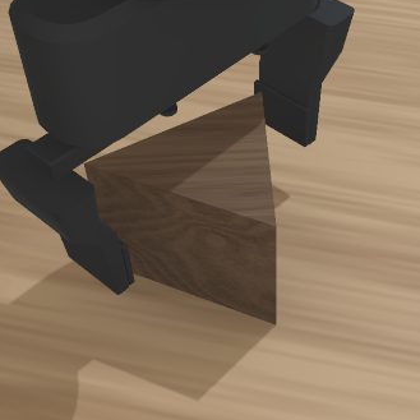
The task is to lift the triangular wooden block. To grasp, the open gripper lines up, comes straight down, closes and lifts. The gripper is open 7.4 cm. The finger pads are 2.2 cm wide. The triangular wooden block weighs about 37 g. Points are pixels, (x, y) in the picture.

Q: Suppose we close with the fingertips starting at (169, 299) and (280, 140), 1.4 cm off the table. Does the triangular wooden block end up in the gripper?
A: Yes
